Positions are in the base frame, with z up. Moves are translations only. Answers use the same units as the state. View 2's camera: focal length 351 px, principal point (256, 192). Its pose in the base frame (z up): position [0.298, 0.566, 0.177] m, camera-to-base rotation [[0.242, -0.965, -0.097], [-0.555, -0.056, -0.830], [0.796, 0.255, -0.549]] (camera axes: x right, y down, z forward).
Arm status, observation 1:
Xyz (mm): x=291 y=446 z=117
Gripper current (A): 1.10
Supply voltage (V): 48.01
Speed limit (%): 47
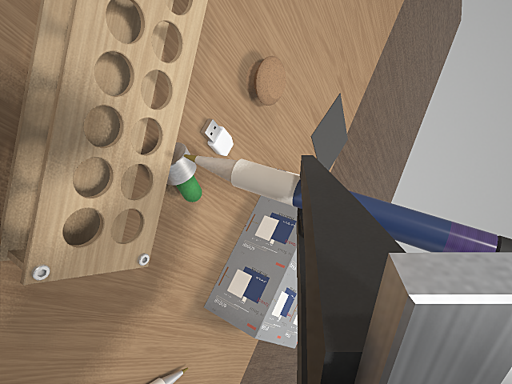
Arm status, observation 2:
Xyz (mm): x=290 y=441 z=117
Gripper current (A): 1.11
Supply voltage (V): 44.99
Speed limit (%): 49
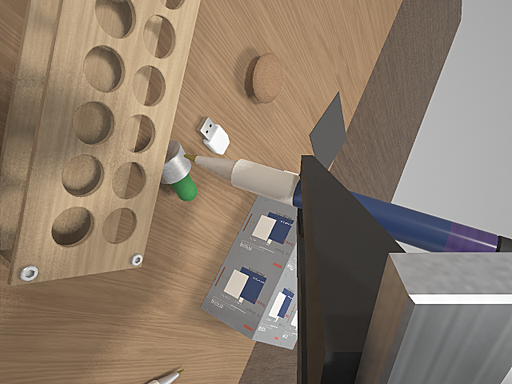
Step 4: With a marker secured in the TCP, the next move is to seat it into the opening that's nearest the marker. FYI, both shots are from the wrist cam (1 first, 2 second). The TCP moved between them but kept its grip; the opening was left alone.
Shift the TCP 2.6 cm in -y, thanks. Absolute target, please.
x=290 y=415 z=117
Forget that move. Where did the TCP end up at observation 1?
x=291 y=446 z=117
